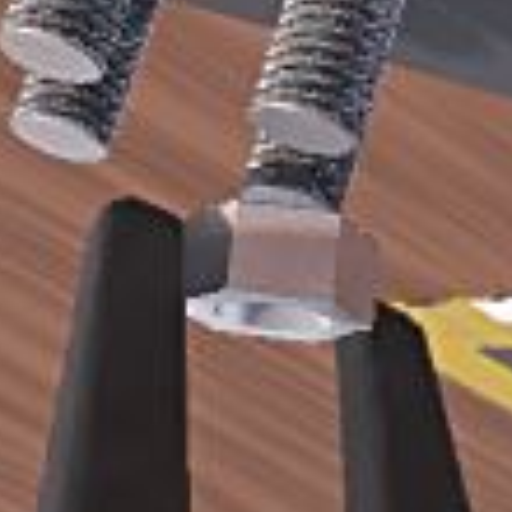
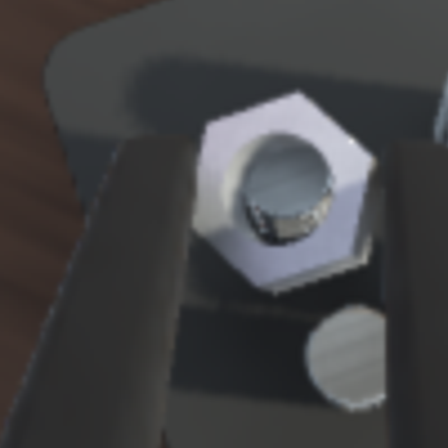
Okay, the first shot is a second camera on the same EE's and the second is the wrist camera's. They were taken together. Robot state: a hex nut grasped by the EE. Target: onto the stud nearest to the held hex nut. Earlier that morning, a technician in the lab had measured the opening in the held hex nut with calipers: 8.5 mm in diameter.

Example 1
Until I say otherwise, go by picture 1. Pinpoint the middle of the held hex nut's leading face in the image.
[281, 227]

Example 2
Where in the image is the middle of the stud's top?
[289, 207]

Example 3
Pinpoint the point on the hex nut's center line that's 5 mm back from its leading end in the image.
[274, 293]

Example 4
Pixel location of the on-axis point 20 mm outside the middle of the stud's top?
[211, 458]

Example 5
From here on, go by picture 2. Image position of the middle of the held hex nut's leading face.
[297, 200]

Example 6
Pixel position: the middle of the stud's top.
[285, 166]

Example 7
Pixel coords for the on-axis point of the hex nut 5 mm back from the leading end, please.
[283, 192]

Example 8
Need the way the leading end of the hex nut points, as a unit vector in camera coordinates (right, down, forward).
[0.05, 0.25, 0.97]

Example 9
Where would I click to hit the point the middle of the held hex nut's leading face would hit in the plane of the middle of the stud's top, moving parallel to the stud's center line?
[298, 204]

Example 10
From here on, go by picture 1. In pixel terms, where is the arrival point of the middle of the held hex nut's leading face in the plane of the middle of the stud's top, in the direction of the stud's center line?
[292, 193]

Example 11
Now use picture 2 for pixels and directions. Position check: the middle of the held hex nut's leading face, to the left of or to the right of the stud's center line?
right

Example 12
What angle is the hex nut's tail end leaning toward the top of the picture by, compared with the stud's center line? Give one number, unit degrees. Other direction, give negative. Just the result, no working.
-0.7

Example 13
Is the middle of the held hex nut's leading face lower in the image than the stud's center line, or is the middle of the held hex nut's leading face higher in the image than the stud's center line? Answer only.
lower

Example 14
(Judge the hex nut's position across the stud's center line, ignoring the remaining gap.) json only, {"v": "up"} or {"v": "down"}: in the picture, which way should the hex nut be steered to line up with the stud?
{"v": "up"}

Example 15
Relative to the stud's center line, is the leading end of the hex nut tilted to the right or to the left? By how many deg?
right, 10.6 deg

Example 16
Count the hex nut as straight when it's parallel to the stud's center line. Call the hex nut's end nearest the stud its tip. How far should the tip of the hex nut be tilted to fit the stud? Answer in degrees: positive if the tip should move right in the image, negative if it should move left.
-10.6°

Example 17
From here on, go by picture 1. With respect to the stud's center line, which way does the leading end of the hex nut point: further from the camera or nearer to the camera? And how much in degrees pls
nearer, 2.9 deg

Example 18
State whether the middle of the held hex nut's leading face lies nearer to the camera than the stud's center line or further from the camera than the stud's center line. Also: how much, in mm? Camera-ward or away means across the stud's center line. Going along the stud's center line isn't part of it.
nearer, 3.2 mm

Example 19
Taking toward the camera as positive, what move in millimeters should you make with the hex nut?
-3.2 mm
